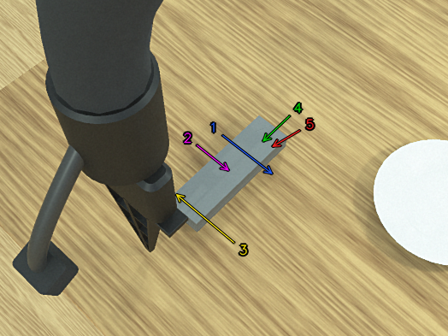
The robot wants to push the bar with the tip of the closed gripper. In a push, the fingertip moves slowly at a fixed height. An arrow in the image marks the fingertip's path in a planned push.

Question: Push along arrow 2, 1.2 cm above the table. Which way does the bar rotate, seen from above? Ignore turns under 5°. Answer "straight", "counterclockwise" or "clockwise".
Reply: straight
